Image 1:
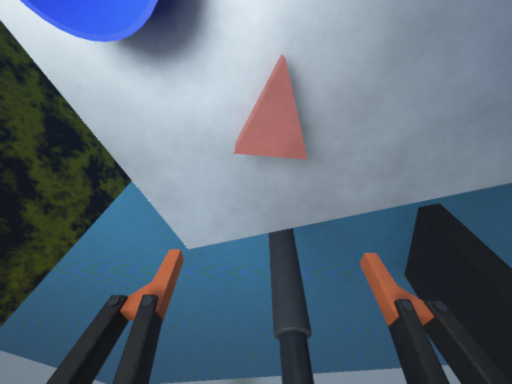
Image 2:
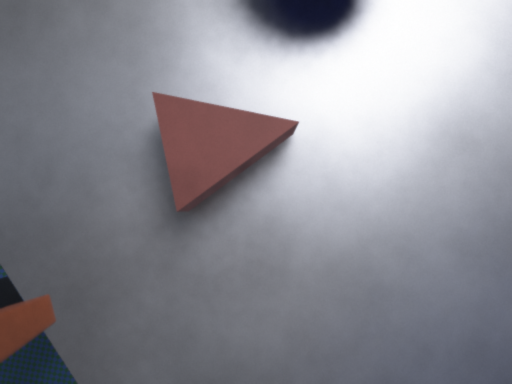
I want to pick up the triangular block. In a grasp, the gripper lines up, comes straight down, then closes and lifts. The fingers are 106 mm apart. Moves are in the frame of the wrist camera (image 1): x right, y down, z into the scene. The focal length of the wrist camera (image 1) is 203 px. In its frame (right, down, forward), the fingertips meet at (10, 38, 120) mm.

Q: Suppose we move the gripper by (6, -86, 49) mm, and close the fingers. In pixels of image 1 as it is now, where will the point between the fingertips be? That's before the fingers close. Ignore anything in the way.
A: (274, 133)

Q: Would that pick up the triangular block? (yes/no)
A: no

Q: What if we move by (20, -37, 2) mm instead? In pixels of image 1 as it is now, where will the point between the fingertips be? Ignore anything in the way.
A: (304, 194)

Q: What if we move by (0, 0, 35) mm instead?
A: (268, 241)

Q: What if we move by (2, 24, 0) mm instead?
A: (275, 297)

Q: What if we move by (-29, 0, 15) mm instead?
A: (226, 249)

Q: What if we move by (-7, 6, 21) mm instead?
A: (259, 255)

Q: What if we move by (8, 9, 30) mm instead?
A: (280, 256)

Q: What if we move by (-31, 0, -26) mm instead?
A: (208, 274)

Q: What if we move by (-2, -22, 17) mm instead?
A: (267, 216)
